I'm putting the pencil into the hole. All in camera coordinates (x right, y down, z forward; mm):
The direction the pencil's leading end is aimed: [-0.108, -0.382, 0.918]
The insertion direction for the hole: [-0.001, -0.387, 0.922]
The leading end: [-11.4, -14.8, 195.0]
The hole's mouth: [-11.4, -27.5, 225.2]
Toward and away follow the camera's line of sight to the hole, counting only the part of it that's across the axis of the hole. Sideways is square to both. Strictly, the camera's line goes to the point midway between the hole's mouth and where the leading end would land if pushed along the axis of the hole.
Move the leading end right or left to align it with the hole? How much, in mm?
0 mm

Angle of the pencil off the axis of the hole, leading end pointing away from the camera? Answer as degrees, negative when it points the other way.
1

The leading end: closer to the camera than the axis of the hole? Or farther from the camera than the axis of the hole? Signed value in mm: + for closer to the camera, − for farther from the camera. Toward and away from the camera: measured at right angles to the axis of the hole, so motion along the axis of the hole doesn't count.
0

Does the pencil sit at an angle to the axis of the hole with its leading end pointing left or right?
left
